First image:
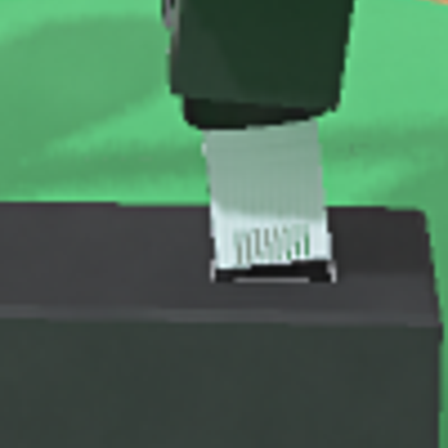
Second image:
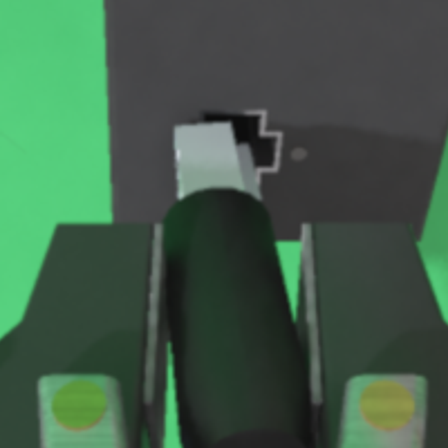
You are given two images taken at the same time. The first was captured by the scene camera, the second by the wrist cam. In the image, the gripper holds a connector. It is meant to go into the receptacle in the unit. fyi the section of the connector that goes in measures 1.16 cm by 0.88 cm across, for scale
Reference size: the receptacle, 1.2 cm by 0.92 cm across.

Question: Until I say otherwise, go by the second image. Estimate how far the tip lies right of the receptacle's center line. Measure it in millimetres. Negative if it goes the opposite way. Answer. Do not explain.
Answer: -3
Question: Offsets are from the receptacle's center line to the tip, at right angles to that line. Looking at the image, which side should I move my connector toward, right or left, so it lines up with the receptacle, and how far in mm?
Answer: Right, 3 mm
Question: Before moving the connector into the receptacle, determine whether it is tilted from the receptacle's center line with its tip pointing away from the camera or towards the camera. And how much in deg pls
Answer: Away, 6°
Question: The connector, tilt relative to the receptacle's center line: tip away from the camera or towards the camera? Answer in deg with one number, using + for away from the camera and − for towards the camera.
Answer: 6
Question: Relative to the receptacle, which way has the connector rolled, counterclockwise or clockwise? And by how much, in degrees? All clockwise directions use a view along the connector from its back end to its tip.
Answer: Counterclockwise, 3°
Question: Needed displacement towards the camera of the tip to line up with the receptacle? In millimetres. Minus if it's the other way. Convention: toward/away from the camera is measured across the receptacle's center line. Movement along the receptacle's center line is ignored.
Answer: 0
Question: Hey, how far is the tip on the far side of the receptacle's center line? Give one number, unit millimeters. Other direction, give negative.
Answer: 0
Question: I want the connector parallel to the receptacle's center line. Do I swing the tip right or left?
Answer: Right
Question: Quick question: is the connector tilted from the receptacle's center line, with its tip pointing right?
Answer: No
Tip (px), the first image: (272, 258)
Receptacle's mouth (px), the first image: (273, 271)
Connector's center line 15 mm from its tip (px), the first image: (258, 117)
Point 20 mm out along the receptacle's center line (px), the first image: (276, 85)
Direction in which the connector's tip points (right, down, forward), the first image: [0.11, 0.97, 0.22]
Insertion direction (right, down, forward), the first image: [0.00, 0.96, 0.28]
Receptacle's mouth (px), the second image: (230, 151)
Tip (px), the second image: (203, 163)
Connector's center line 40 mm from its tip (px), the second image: (243, 410)
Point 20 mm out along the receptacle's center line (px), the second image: (239, 269)
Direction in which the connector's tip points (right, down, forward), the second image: [-0.11, -0.61, 0.78]
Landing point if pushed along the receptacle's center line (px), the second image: (202, 150)
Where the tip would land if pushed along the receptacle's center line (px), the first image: (272, 280)
